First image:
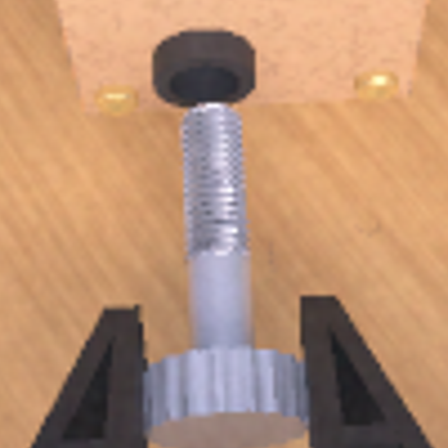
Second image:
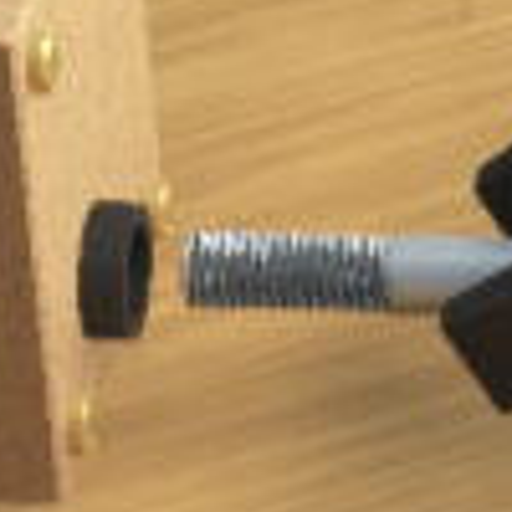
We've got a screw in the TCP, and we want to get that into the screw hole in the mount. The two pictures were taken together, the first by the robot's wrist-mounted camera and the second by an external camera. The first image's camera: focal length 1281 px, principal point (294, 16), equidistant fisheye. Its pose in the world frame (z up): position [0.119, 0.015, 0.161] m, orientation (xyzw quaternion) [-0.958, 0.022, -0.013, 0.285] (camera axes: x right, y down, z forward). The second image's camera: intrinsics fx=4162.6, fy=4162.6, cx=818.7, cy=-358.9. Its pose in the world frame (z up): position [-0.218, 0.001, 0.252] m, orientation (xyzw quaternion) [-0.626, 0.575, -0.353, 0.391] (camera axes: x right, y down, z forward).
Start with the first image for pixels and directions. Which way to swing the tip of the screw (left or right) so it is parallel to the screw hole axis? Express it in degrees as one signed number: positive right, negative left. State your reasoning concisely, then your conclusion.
Tip at (211, 117)
30 mm back along its center line: (222, 337)
If it were straight, that would be at (222, 337)
The difference has a component of 0.3 px right
At about 8.42 px/mm, that's 0.3 / 8.42 = 0.0 mm
Its tail end leans asin(0.0 / 30) = 0° that way
=> 0
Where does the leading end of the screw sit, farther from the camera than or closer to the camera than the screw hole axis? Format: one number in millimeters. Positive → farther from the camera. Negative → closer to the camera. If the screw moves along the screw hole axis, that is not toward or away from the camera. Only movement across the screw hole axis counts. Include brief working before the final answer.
The first image: tip at (211, 117), screw hole at (204, 84)
The second image: tip at (189, 268), screw hole at (137, 271)
Let g be the gap along the axis, d the offset away from the first image's camera, and s the offset to the right in the first image
s ≈ 0.7 mm
In the first image it looks 4.3 mm out along the axis: 0.86 g + 0.5 d = 4.3
In the second image it looks -0.4 mm across the axis (down is positive): 0.83 d - 0.56 s = -0.4
Solving: g = 5.0 mm, d = 0.0 mm
=> 0.0
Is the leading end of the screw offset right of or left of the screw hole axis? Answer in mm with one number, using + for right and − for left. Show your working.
Tip at (211, 117), screw hole at (204, 84)
Gap along the axis ≈ 5.0 mm
Pushed straight in, it lands at (209, 84)
Its miss has a component of 5.0 px right
Scale that way ≈ 7.61 px/mm
Offset = 5.0 / 7.61 = 0.7 mm
=> 0.7
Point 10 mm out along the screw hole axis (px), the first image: (207, 152)
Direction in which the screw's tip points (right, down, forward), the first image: [-0.07, -0.83, 0.55]
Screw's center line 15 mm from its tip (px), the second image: (341, 273)
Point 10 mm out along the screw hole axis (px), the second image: (238, 274)
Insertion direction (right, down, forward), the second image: [-1.00, -0.02, 0.06]
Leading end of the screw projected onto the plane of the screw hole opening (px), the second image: (139, 266)
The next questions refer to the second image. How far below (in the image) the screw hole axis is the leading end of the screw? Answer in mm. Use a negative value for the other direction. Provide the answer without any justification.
-0.4
